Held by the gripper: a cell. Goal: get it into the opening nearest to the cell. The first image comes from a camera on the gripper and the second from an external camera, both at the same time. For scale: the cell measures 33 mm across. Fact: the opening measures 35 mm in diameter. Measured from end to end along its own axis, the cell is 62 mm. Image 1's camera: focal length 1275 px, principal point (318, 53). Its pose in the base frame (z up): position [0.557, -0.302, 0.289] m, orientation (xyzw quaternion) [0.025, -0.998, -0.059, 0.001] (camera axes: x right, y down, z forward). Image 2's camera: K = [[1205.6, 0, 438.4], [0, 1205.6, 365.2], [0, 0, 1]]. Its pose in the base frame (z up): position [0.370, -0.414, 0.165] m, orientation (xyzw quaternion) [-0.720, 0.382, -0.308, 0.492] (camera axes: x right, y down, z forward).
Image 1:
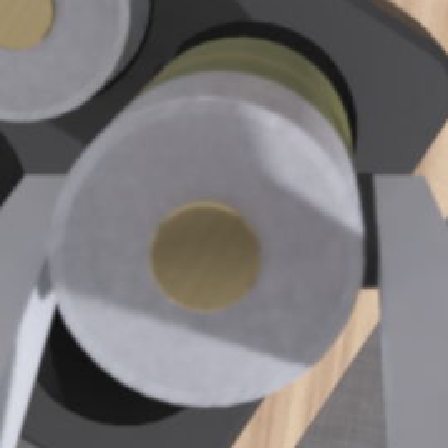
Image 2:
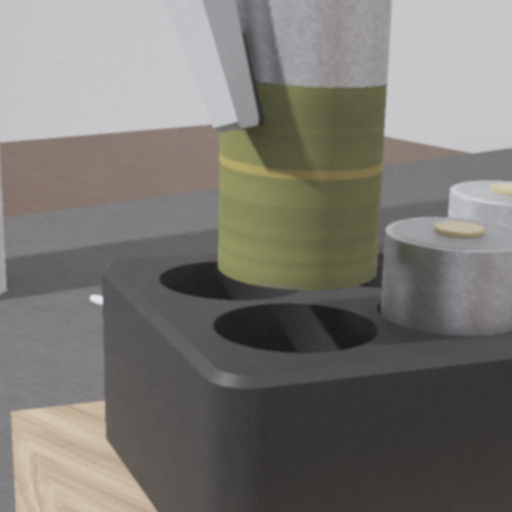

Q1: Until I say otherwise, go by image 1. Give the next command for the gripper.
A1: It's lined up and straight, so guide it straight in.
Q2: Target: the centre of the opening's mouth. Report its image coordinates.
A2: (249, 128)
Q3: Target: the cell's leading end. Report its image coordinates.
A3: (241, 145)
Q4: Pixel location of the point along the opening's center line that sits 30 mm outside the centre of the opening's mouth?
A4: (237, 167)
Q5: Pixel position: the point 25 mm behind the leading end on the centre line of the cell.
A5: (229, 180)
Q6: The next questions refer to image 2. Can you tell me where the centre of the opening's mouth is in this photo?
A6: (296, 326)
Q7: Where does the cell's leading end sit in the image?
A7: (298, 269)
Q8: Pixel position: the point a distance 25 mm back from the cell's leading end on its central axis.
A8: (302, 150)
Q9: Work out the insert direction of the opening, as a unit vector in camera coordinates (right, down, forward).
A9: [-0.07, 0.94, 0.33]
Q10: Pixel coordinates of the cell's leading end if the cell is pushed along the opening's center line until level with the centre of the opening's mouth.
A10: (296, 325)
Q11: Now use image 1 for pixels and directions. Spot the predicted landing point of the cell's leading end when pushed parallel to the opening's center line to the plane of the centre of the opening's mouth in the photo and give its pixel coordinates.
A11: (246, 131)
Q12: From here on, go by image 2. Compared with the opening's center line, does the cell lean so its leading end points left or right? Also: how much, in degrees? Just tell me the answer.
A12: 0 degrees
